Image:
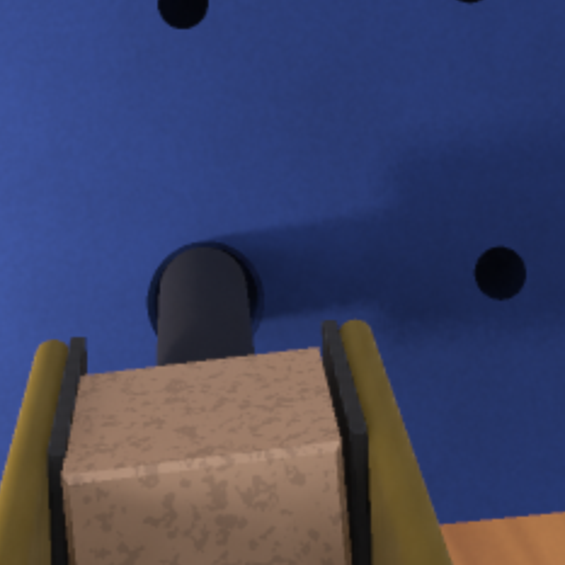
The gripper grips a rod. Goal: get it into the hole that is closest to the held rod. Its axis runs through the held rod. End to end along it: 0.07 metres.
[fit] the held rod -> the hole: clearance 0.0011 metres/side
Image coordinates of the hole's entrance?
(205, 301)
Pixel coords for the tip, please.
(203, 289)
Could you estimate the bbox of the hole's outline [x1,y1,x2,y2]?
[153, 247, 258, 356]
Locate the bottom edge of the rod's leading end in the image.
(202, 327)
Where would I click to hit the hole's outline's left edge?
(153, 301)
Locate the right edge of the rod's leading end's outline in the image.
(241, 288)
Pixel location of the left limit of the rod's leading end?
(164, 289)
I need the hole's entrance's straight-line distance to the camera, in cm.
19.2 cm
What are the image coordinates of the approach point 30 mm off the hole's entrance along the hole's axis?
(187, 347)
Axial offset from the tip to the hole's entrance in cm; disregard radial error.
Unclear when looking along the axis: roughly 0 to 1.2 cm. A look from the side would help.
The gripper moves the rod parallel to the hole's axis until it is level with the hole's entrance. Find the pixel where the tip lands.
(204, 286)
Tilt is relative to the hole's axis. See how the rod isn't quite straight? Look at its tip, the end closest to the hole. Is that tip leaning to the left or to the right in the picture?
Left
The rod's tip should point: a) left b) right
b
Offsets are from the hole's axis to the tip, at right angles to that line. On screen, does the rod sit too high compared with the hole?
Yes
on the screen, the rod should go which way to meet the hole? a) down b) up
a
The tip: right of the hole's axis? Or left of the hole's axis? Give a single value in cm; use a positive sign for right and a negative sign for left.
0.0
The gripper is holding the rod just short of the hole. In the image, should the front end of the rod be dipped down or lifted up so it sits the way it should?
down
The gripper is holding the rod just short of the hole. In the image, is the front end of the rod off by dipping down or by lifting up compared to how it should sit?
up
